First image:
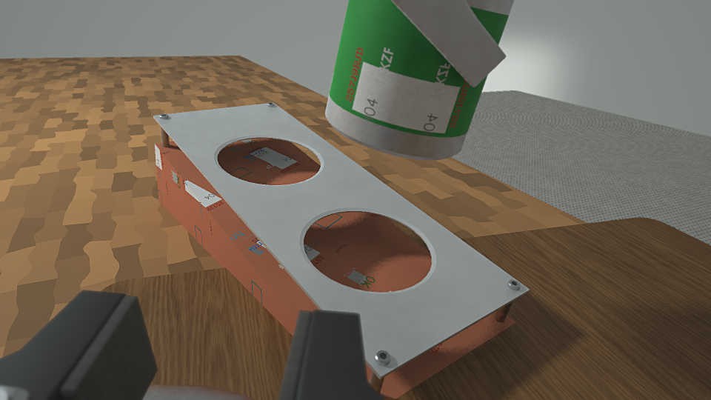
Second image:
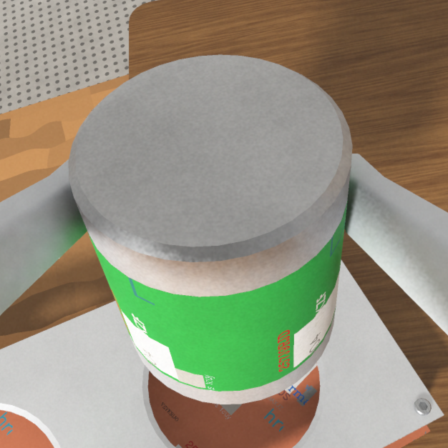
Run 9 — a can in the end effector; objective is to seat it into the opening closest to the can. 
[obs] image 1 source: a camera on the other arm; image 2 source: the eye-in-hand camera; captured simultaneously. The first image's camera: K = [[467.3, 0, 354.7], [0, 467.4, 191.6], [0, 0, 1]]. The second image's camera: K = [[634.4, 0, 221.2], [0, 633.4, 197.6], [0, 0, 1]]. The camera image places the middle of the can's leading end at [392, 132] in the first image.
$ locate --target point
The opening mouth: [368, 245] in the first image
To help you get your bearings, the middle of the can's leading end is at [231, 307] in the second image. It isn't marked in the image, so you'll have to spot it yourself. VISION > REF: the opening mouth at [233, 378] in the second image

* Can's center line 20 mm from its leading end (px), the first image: [405, 86]
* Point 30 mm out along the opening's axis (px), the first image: [379, 193]
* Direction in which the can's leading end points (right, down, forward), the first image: [-0.23, 0.87, 0.43]
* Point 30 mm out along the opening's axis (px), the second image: [232, 348]
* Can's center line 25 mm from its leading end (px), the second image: [224, 259]
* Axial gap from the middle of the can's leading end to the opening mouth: 61 mm
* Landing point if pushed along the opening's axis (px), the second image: [233, 377]
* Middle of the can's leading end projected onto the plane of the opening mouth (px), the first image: [368, 245]
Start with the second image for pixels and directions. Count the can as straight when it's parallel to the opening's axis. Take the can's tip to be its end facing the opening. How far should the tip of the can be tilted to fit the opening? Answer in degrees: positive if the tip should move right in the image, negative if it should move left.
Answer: -3°
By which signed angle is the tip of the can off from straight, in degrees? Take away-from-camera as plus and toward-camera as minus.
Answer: -5°
